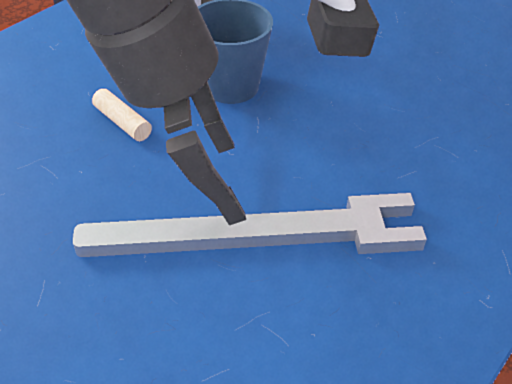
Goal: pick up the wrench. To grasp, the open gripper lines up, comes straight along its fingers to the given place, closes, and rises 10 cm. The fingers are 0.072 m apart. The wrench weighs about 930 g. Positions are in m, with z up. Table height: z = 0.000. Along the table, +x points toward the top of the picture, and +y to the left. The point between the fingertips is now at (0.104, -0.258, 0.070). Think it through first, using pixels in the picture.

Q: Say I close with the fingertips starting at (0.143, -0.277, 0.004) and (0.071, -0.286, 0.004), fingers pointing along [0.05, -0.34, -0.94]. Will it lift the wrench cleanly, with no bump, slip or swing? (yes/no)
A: Open fingertips: (254, 202) and (265, 266)
Their height above the table: 0.004 m
Way in: clear.
The fingers overlap it by 0.013 m from their tips.
Width at the pads: 0.024 m
Once gripped, the pads press on it head-on.
Weight: about 930 g
Center of mass: (265, 229)
The pads can hold that.
Answer: yes
